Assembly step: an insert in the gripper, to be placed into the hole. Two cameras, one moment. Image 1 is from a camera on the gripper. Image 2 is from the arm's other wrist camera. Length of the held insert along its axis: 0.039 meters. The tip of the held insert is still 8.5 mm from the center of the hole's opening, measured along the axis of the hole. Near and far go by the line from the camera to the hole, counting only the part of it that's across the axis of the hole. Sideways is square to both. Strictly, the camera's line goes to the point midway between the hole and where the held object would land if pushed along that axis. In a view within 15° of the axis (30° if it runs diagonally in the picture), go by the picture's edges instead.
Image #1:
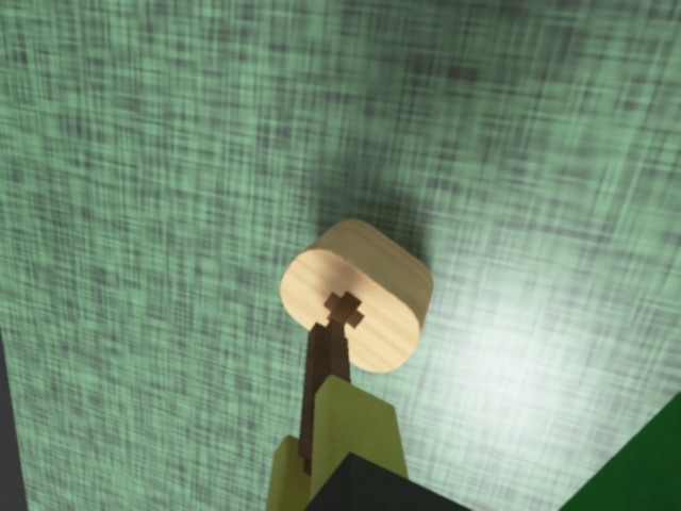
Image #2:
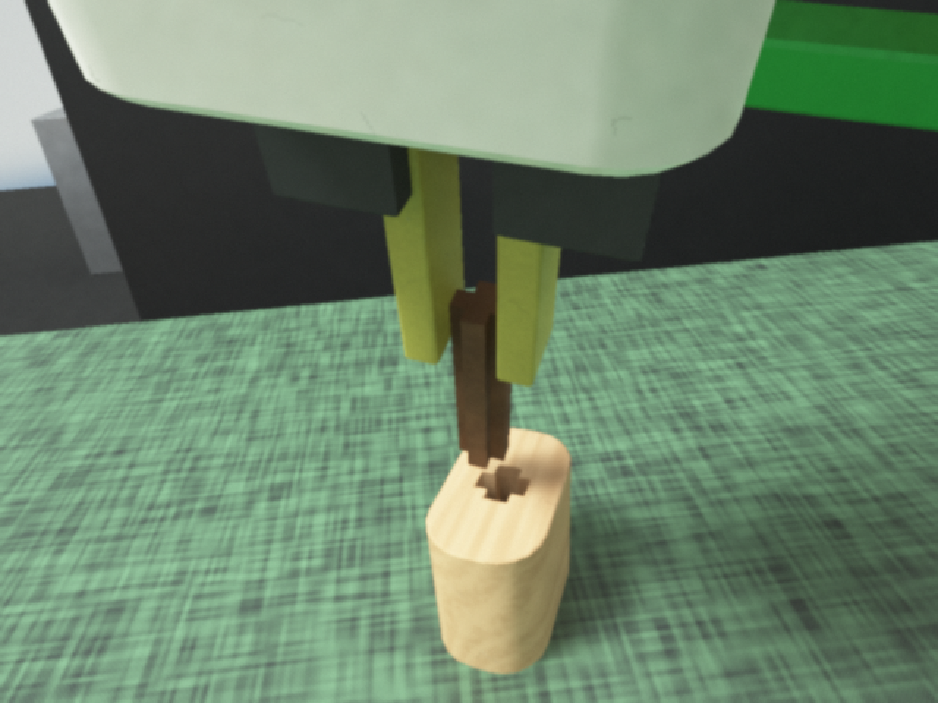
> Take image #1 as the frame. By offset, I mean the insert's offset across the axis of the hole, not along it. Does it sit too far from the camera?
Yes.
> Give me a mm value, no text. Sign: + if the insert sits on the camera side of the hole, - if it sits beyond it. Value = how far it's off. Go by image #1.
-3
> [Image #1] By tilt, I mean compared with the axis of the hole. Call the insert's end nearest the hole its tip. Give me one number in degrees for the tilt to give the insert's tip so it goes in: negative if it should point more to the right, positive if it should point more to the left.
-16°
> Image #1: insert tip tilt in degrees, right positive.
-16
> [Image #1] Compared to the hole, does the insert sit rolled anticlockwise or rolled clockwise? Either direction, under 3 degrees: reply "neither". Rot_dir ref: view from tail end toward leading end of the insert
neither
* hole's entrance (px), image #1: (343, 310)
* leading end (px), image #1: (328, 335)
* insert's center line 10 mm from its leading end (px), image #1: (327, 359)
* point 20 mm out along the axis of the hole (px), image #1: (317, 349)
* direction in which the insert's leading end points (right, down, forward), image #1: [-0.02, -0.35, 0.94]
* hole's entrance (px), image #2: (502, 482)
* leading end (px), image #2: (484, 447)
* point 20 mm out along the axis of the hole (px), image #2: (498, 399)
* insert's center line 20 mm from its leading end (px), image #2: (483, 382)
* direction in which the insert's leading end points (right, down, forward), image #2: [0.03, 0.66, 0.75]
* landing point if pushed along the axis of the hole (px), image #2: (486, 481)
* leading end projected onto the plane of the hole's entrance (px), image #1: (338, 320)
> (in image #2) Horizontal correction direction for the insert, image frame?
right
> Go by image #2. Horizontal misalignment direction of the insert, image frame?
left
